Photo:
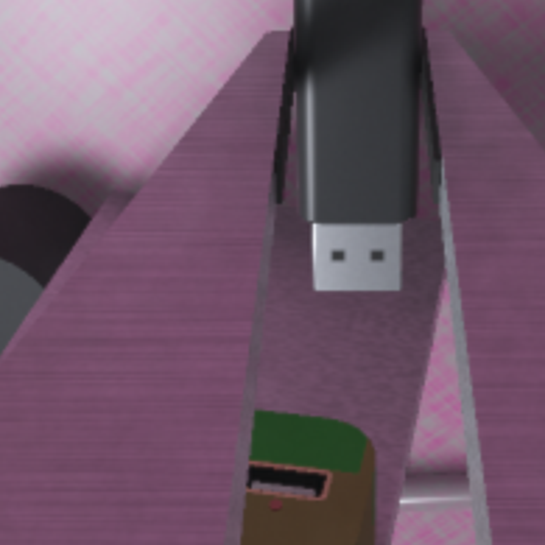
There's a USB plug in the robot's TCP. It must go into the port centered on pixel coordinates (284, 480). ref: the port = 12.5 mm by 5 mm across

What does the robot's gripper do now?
Turn the USB plug 10° clockwise, as seen from its rear end. Shift the USB plug 11 mm left and 1 mm farther from the camera. Then push it straight in.
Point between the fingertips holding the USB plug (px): (357, 45)
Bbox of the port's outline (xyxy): [239, 464, 328, 498]
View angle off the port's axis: 47°
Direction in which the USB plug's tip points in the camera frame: [0.00, 0.92, 0.40]
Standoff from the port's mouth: 36 mm
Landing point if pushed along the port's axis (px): (358, 483)
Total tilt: 1°
